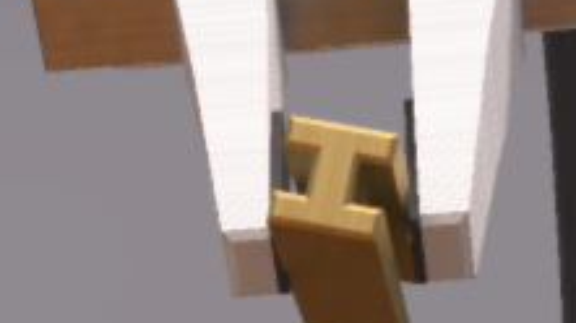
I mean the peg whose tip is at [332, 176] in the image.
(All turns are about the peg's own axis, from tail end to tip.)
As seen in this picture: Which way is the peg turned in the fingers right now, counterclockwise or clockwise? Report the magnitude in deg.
Clockwise, 16 degrees

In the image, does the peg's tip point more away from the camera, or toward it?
Toward

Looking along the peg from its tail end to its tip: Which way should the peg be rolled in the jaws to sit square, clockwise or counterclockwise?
Clockwise

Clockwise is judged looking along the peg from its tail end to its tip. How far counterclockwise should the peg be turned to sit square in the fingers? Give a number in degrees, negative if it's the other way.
-16
